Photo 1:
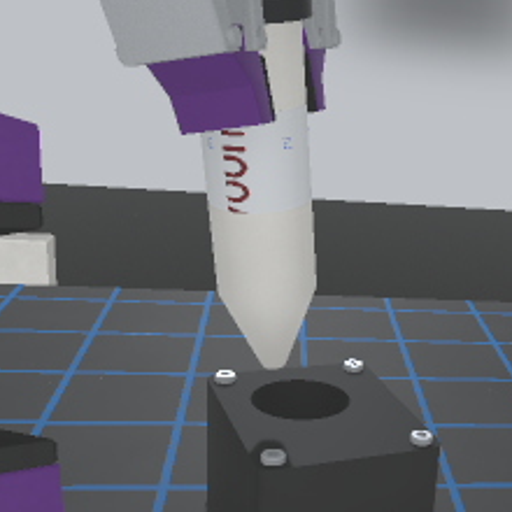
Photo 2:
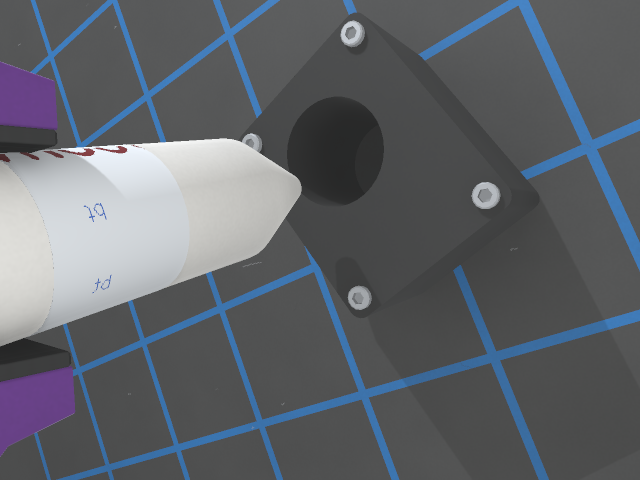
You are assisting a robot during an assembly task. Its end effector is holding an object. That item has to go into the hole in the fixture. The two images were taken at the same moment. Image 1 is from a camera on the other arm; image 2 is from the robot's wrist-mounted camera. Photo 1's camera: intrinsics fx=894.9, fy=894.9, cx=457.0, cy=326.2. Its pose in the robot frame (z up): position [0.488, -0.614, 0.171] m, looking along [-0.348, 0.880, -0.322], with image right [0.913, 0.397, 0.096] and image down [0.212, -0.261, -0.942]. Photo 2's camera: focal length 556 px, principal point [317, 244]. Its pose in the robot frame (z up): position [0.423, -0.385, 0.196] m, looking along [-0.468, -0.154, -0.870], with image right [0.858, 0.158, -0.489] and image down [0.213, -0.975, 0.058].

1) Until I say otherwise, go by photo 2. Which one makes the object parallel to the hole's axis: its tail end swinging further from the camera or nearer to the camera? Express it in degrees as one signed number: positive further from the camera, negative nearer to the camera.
-1
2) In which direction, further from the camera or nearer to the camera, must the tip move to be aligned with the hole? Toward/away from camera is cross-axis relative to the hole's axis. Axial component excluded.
Nearer
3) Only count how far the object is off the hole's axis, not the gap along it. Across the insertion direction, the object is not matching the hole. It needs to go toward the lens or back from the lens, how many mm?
Toward the lens, 4 mm.
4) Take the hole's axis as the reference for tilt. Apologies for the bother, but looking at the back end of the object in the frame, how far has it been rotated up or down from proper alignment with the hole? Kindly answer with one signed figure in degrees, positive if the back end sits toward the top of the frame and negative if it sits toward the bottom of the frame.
-9°
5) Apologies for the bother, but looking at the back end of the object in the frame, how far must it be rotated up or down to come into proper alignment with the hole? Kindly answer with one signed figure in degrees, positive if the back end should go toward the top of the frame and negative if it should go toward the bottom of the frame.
+9°
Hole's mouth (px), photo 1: [300, 398]
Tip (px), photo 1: [273, 363]
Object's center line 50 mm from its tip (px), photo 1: [261, 210]
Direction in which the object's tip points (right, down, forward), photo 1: [-0.02, 0.90, 0.45]
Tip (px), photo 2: [290, 187]
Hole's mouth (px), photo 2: [333, 152]
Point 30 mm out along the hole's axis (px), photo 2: [276, 141]
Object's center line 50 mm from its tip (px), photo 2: [150, 216]
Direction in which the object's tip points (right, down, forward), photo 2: [0.52, -0.20, 0.83]
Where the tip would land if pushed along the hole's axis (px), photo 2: [317, 189]
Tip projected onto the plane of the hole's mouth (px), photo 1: [272, 408]
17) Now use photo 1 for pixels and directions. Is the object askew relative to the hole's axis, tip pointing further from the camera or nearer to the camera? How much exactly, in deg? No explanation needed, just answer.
Further, 7 deg
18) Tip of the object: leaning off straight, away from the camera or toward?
Away
